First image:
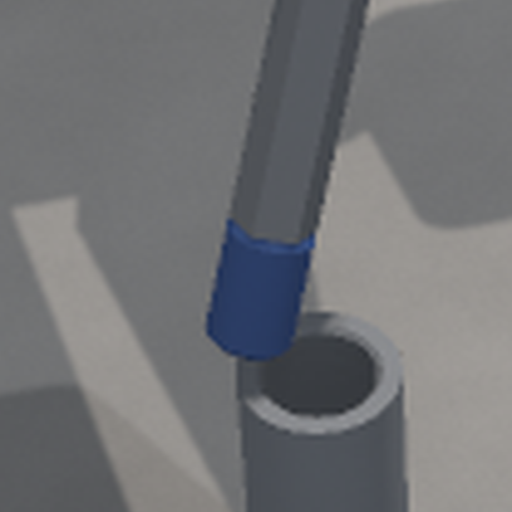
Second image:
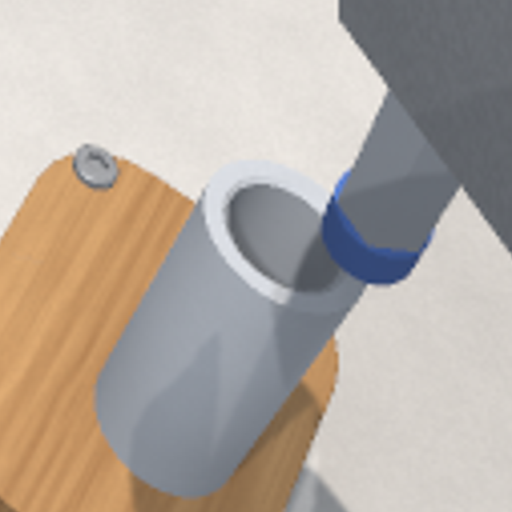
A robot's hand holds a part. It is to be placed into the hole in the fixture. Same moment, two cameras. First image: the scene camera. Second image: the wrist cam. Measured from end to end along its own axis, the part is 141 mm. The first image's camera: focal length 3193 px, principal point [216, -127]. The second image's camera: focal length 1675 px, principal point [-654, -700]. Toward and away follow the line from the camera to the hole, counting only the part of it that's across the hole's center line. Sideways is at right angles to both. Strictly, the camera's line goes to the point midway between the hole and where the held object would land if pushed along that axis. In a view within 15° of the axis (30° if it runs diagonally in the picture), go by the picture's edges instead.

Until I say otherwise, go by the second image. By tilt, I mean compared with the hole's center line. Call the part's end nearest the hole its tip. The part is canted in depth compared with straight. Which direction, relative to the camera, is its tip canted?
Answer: Away from the camera
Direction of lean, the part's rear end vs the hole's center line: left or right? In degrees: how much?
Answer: left, 2°
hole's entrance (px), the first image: [319, 371]
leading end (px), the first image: [247, 342]
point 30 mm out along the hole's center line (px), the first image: [305, 155]
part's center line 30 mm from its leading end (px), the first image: [304, 82]
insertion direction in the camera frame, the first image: [0.06, 0.79, 0.60]
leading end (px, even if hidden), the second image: [366, 241]
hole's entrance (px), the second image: [285, 233]
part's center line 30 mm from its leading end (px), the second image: [408, 164]
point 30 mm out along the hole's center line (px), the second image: [378, 89]
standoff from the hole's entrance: 3.5 mm
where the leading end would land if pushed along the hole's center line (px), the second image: [356, 257]
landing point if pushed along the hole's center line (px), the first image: [249, 366]
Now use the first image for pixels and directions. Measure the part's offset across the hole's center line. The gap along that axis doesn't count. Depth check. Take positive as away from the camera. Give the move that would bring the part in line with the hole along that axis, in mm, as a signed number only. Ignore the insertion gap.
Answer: -1.4
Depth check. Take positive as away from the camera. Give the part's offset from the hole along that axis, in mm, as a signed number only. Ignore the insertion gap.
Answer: +1.4
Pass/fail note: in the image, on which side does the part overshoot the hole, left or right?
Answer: Left
